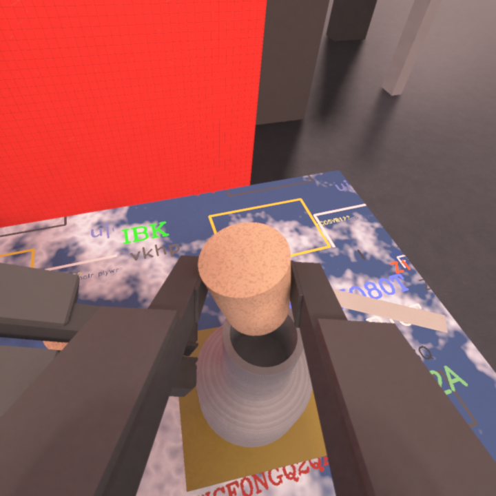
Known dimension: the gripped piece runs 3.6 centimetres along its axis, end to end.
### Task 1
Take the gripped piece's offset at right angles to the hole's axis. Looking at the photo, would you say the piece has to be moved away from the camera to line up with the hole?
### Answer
No

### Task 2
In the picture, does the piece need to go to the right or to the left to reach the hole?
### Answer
It needs to go to the right.

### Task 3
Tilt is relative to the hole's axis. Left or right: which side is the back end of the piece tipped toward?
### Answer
Left
